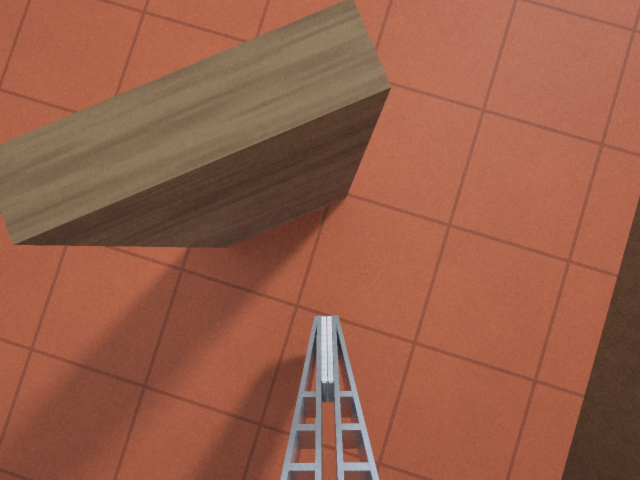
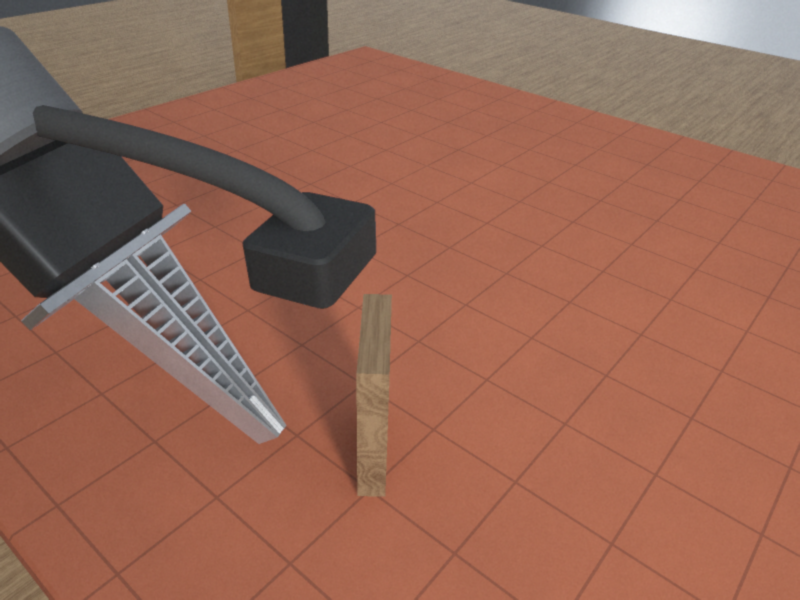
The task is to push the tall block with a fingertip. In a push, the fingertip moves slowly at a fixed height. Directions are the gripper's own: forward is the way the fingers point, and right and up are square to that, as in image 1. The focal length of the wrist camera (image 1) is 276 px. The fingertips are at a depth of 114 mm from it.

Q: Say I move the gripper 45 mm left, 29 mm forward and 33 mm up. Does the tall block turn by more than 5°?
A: Yes.
